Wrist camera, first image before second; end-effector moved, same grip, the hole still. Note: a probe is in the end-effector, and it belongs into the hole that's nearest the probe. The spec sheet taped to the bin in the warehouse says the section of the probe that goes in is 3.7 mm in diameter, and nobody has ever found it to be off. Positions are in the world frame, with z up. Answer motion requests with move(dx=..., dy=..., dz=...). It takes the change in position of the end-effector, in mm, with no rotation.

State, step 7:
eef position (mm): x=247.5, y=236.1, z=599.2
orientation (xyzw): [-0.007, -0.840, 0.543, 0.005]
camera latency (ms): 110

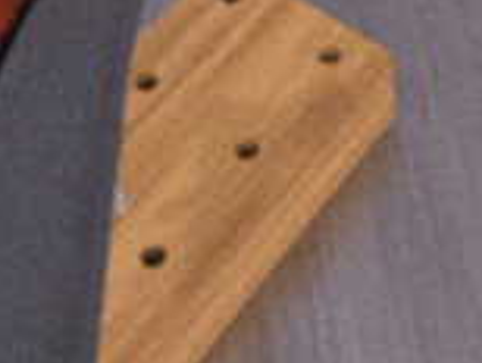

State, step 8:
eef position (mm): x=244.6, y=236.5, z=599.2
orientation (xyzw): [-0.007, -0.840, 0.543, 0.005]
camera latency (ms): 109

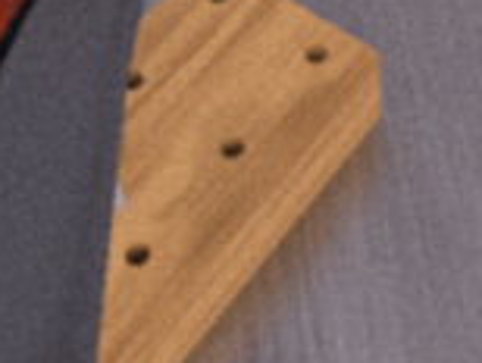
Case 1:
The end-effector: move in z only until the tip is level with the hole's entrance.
move(dx=0.0, dy=0.0, dz=-9.5)
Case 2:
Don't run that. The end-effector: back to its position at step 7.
move(dx=2.9, dy=-0.4, dz=0.0)
